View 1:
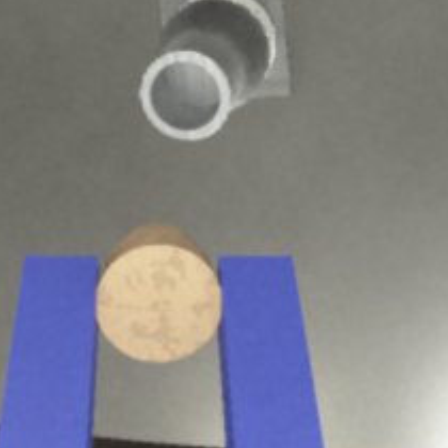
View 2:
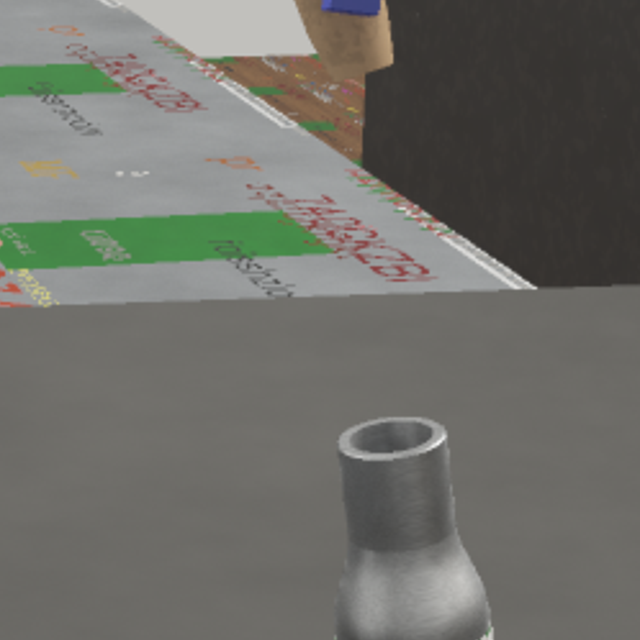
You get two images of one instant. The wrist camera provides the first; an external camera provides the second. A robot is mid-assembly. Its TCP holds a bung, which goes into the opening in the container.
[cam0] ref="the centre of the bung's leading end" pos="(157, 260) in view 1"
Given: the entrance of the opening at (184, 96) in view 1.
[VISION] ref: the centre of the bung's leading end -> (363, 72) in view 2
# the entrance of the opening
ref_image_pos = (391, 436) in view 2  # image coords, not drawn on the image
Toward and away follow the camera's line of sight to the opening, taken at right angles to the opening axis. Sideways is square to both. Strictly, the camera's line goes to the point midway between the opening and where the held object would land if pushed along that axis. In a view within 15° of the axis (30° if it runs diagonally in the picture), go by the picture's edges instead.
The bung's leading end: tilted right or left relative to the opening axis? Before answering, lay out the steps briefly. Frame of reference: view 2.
Leading end at (363, 72)
10 mm back along its center line: (349, 29)
If it were straight, that would be at (358, 29)
The difference has a component of 9.2 px left
At about 4.5 px/mm, that's 9.2 / 4.5 = 2.0 mm
Its rear end leans asin(2.0 / 10) = 12° that way, so its leading end points right
=> Right
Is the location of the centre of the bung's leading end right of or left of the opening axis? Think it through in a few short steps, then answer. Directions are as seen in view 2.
Leading end at (363, 72), opening at (391, 436)
Gap along the axis ≈ 83.0 mm
Pushed straight in, it lands at (402, 415)
Its miss has a component of 13.2 px right
Scale that way ≈ 4.34 px/mm
Offset = 13.2 / 4.34 = 3.0 mm
=> Right
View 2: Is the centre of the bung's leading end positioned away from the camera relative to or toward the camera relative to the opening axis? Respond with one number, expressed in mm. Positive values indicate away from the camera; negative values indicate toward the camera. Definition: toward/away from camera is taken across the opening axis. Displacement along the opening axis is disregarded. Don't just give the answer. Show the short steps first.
View 2: leading end at (363, 72), opening at (391, 436)
View 1: leading end at (157, 260), opening at (184, 96)
Let g be the gap along the axis, d the offset away from view 2's camera, and s the offset to the right in view 2
s ≈ 3.1 mm
In view 2 it looks 81.7 mm out along the axis: 0.93 g + 0.37 d = 81.7
In view 1 it looks 12.7 mm across the axis (right is positive): 0.93 d + 0.37 s = 12.7
Solving: g = 82.9 mm, d = 12.4 mm
=> 12.4
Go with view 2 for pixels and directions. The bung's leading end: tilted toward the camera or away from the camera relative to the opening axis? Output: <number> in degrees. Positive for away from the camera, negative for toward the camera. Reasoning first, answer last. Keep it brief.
If it were straight, the bung would be seen about 75° from end-on
It's seen about 87° from end-on
Its rear end leans 87 - 75 = 12° away from the camera, so its leading end points toward the camera
=> -12
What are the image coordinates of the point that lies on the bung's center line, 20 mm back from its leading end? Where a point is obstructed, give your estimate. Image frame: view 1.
(158, 299)
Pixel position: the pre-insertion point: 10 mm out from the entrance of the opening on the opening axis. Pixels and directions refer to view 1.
(177, 107)
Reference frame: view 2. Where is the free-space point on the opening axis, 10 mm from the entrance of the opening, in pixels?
(386, 396)
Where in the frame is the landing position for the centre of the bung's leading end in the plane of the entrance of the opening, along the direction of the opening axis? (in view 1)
(227, 118)
